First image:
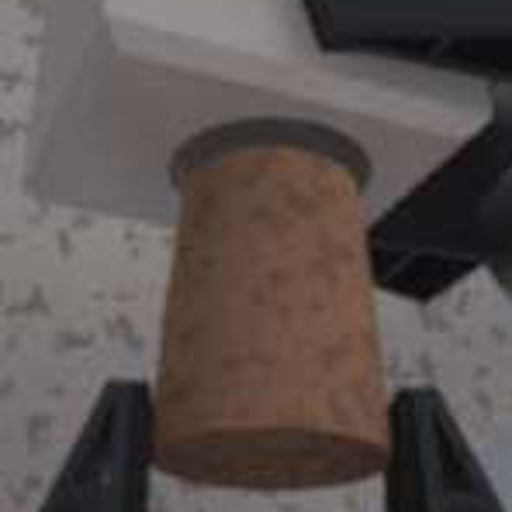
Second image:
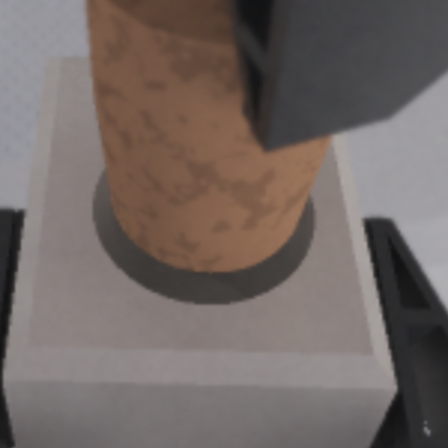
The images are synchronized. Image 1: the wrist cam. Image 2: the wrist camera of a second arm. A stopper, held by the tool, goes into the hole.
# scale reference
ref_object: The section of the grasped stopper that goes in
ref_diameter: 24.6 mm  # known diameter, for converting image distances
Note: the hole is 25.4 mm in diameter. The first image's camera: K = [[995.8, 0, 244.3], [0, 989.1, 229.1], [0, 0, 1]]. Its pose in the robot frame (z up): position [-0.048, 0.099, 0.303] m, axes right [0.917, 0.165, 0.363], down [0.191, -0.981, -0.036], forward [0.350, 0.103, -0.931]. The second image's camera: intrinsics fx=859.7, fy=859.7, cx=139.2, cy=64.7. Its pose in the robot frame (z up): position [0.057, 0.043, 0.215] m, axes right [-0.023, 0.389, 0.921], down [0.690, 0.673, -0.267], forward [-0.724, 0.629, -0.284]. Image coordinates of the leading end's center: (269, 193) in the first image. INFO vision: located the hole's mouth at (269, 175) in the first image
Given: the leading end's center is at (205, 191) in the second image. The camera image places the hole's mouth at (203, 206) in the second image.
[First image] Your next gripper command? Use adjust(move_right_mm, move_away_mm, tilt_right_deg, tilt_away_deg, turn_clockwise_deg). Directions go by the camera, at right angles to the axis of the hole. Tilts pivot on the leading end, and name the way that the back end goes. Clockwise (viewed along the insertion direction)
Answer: adjust(0.0, 0.1, 1, 0, 0)
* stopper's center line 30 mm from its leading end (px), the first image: (269, 430)
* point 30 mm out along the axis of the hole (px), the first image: (271, 406)
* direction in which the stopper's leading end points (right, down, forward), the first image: [0.01, -0.88, 0.47]
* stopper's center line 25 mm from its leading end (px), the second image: (224, 20)
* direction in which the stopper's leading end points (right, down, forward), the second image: [-0.02, 0.73, 0.68]
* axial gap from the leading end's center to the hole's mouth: 3 mm
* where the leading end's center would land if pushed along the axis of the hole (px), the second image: (204, 206)
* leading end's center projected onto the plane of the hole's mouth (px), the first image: (269, 174)
